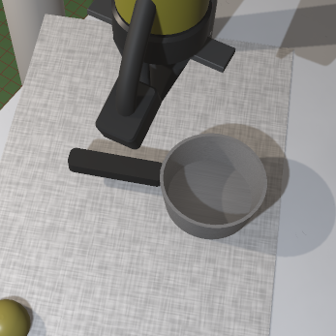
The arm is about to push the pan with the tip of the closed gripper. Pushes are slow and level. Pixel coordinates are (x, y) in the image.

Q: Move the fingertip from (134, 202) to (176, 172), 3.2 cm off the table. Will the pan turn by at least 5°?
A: Yes
